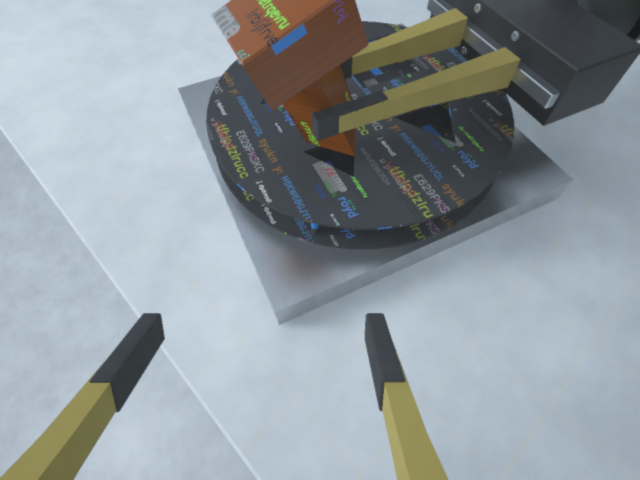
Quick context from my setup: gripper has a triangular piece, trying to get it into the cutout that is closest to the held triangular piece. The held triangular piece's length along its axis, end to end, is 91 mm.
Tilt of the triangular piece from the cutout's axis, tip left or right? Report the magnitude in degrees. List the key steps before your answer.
Tip at (339, 136)
50 mm back along its center line: (308, 74)
If it were straight, that would be at (341, 64)
The difference has a component of 32.4 px left
At about 1.87 px/mm, that's 32.4 / 1.87 = 17.3 mm
Its upper end leans asin(17.3 / 50) = 20° that way, so its tip points right
Answer: right, 20°
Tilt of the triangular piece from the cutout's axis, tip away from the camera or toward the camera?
away
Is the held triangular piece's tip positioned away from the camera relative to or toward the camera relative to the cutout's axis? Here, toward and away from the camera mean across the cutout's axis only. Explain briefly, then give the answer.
Tip at (339, 136), cutout at (337, 153)
Gap along the axis ≈ 13.9 mm
Pushed straight in, it lands at (338, 151)
Its miss has a component of 1.6 px away from the camera
Scale that way ≈ 1.08 px/mm
Offset = 1.6 / 1.08 = 1.5 mm
Answer: away
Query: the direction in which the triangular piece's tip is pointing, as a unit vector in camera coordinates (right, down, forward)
[0.36, 0.44, 0.82]
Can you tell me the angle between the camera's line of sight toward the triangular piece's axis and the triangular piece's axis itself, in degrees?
46°
